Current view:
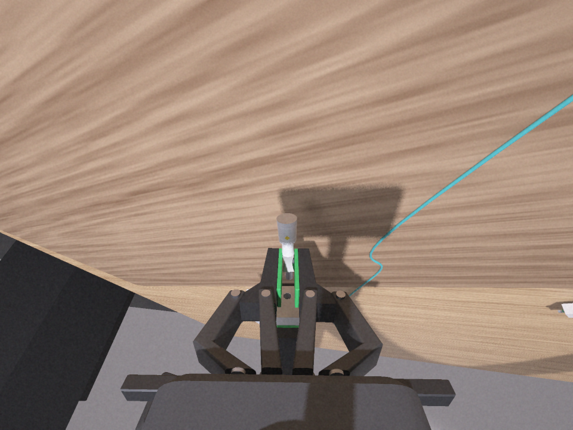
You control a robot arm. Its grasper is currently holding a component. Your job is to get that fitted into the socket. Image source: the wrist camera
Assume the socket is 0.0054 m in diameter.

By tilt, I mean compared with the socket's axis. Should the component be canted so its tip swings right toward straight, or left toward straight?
Left

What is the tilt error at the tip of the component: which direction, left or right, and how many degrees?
Right, 2°

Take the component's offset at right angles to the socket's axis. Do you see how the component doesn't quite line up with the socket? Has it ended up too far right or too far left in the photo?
It's ended up too far right.

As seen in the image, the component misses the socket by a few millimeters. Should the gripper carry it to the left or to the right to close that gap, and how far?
To the left, 1 mm

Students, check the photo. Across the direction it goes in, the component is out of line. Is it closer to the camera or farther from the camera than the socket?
Farther

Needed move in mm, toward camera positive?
2 mm
